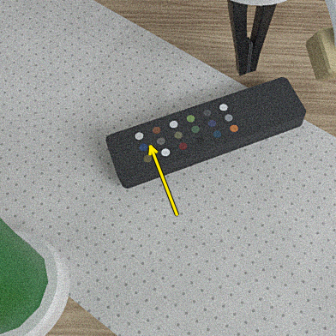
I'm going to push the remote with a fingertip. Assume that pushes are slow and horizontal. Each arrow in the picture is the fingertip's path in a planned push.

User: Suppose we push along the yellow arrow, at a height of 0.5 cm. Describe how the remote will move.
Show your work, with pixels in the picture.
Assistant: The push goes from (176, 214) to (150, 146).
In the picture, it goes mostly up.
The center of mass is at (208, 130).
The push's line passes left of the center of mass.
Pushing up, left of the center of mass, turns it clockwise.
Answer: It slides, and turns clockwise by about 20° (seen from above).
